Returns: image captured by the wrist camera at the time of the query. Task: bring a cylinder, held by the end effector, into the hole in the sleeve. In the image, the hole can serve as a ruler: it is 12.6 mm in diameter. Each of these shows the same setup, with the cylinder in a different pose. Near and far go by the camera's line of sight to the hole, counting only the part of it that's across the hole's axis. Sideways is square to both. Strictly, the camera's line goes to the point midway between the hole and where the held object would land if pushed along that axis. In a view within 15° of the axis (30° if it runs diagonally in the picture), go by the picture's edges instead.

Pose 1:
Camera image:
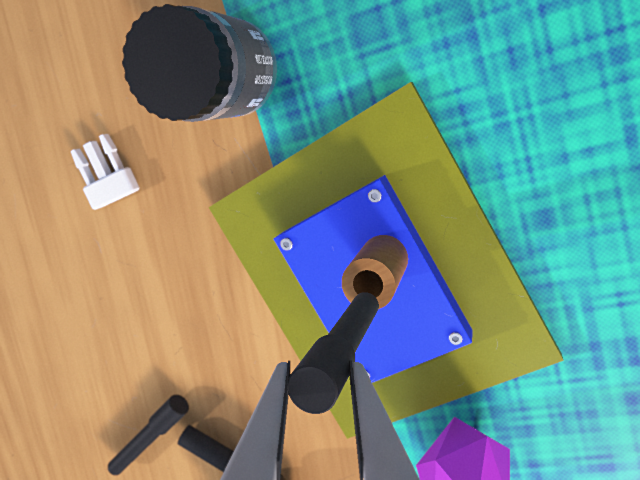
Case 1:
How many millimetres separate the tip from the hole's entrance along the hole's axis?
3 mm

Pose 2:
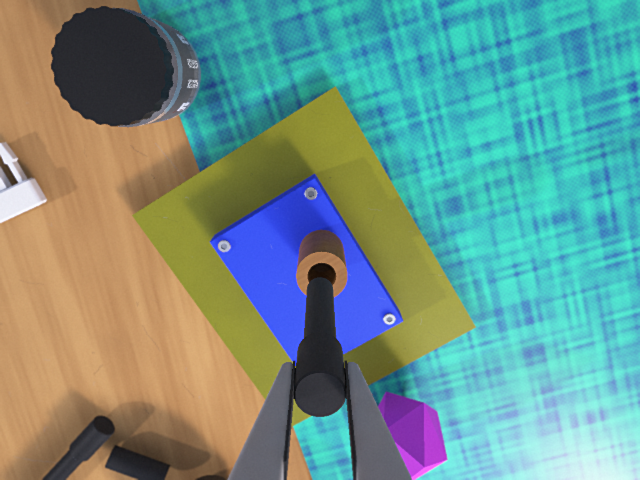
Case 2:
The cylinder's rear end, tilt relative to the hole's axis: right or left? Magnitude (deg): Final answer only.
0 degrees
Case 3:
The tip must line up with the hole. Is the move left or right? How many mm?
right, 1 mm
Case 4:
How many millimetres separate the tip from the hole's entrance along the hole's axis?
16 mm

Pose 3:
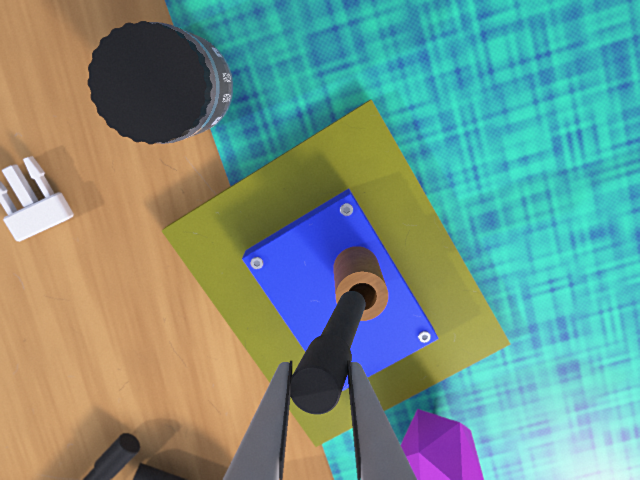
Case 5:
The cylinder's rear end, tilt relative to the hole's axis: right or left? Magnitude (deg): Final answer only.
left, 10 degrees
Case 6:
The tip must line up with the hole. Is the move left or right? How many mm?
right, 4 mm
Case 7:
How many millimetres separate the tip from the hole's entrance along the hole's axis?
9 mm

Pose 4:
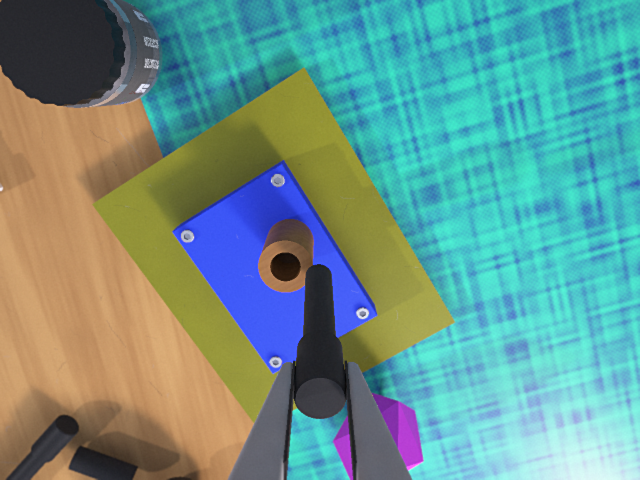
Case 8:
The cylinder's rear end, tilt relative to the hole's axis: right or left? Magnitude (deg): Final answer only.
right, 1 degree
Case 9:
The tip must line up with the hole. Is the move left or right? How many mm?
left, 14 mm
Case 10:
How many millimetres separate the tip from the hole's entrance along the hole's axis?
3 mm

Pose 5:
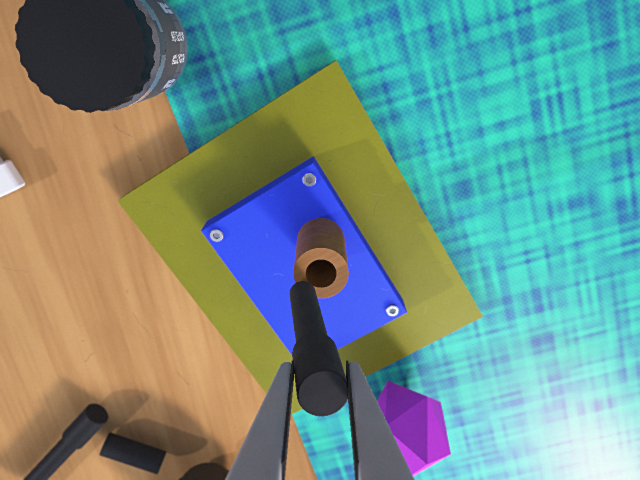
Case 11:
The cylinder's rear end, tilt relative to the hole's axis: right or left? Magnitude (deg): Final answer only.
right, 6 degrees
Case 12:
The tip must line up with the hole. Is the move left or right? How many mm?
right, 7 mm
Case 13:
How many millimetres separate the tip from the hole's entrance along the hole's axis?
1 mm

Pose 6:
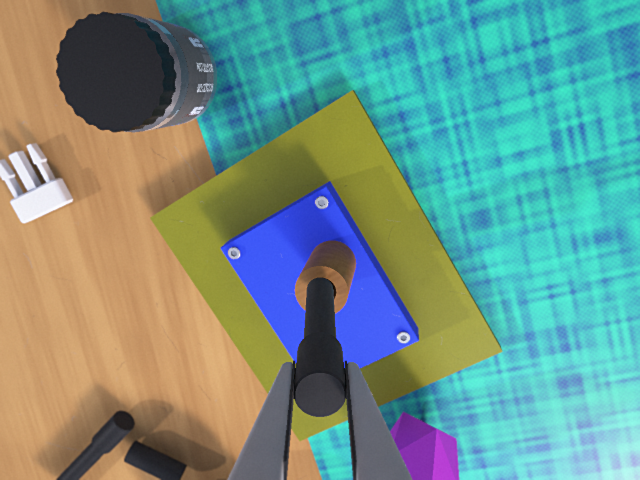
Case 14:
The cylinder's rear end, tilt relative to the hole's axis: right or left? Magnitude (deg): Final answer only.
right, 8 degrees
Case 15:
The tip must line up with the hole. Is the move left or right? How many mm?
right, 1 mm
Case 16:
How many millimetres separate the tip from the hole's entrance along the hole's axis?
3 mm

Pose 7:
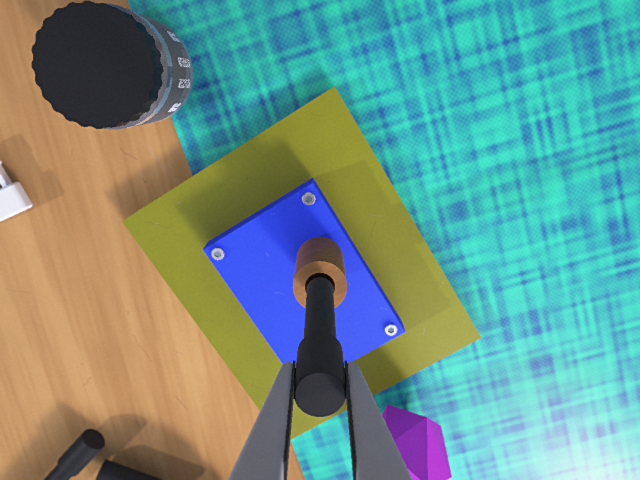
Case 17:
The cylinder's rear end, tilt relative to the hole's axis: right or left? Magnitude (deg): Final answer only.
0 degrees
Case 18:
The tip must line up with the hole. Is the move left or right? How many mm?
0 mm
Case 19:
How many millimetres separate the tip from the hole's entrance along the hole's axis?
2 mm
